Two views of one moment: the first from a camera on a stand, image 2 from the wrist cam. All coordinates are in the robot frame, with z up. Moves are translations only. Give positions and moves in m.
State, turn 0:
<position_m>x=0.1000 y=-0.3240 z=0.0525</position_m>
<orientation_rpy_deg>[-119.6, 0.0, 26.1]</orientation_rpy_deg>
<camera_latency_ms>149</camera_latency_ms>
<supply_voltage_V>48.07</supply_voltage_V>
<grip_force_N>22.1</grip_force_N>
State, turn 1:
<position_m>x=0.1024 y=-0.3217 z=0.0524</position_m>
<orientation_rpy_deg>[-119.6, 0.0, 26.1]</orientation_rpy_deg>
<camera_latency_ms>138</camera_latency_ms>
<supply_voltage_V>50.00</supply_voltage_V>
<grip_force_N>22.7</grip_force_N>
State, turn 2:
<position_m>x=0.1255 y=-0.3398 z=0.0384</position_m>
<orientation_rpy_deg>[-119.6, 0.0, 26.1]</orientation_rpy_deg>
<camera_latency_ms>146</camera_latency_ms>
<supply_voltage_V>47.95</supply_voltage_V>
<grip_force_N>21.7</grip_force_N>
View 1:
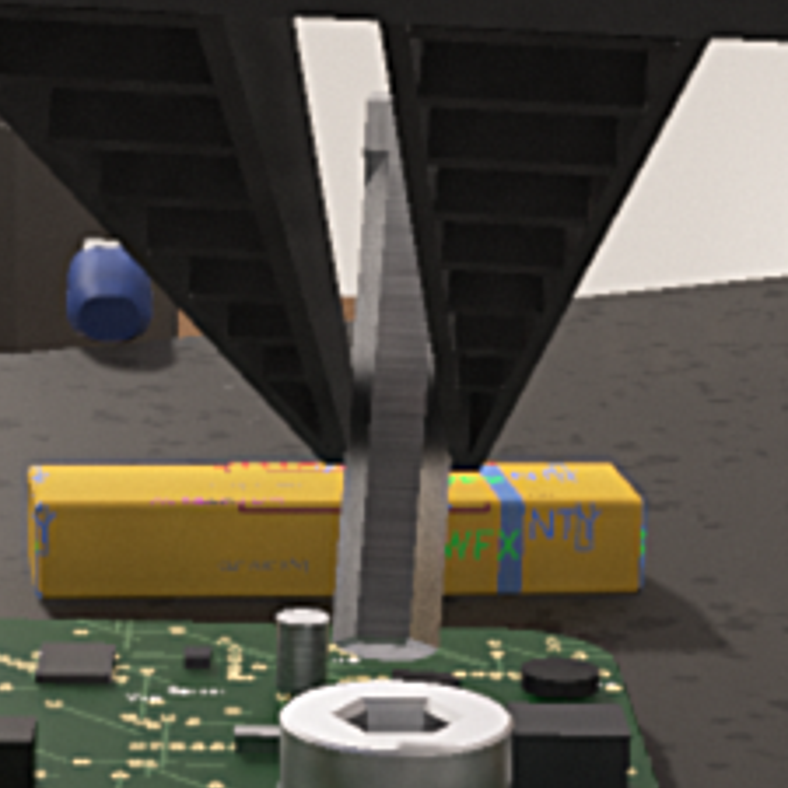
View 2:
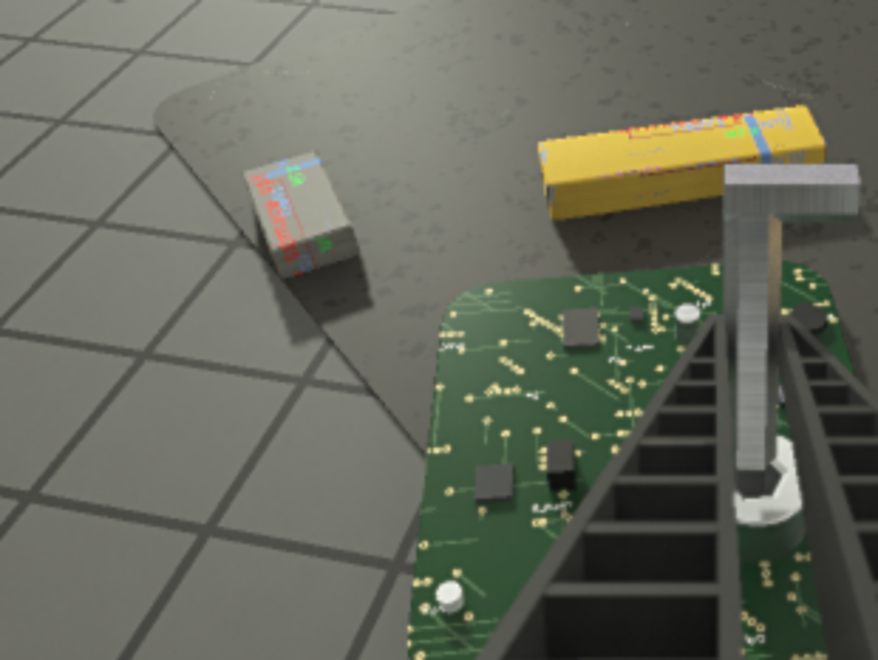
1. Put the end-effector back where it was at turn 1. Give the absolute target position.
x=0.1024 y=-0.3217 z=0.0524
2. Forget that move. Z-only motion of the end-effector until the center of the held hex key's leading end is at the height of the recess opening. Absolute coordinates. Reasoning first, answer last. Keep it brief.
Now at x=0.1255 y=-0.3398 z=0.0384
Move by x=0.0000 y=0.0000 z=-0.0058
x: 0.1255 + 0.0000 = 0.1255
y: -0.3398 + 0.0000 = -0.3398
z: 0.0384 - 0.0058 = 0.0326
So: x=0.1255 y=-0.3398 z=0.0326
